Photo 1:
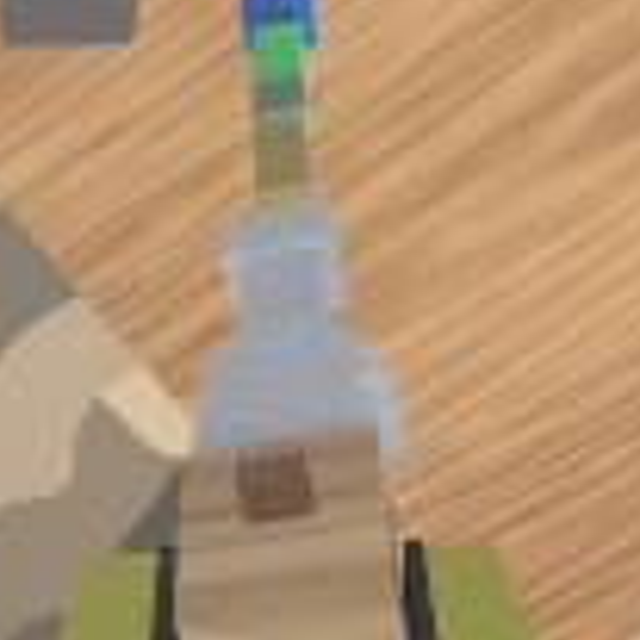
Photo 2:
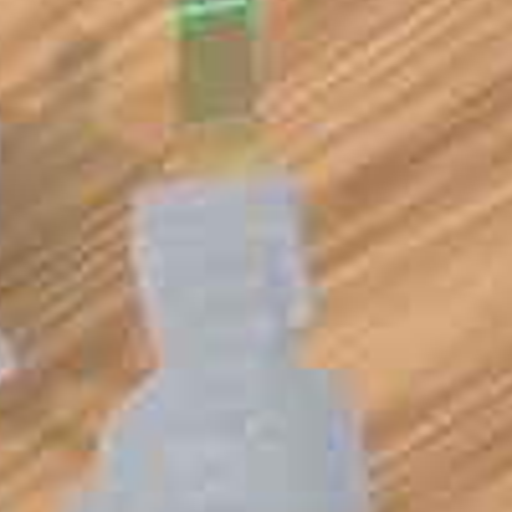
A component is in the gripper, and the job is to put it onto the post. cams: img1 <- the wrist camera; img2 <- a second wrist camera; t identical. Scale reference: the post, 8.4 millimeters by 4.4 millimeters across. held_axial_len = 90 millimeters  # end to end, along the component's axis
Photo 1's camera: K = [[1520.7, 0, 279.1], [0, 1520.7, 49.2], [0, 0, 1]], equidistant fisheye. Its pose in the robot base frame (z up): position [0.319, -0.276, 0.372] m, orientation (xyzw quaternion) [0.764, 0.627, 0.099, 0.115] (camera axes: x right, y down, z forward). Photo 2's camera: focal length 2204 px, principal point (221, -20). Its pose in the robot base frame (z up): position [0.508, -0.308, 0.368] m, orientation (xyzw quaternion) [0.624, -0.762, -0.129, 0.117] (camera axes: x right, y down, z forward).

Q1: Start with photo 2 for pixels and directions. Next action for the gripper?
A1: Shift the component 1 mm towards the camera. Then guide it straight on.
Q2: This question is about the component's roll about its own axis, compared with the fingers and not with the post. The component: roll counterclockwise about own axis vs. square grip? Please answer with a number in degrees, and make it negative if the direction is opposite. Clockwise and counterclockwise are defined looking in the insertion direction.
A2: 10
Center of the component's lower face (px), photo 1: (283, 243)
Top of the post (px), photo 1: (282, 200)
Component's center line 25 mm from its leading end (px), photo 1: (285, 322)
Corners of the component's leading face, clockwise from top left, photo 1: (223, 217), (329, 197), (343, 269), (239, 288)
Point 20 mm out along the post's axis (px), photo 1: (283, 254)
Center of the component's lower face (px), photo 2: (220, 226)
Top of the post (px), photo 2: (217, 138)
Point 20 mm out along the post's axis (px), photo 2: (220, 221)
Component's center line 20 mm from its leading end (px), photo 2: (223, 325)
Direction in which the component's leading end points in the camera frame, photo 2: [-0.02, -0.34, 0.94]
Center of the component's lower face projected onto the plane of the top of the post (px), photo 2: (217, 148)
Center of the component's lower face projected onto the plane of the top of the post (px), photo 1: (282, 193)
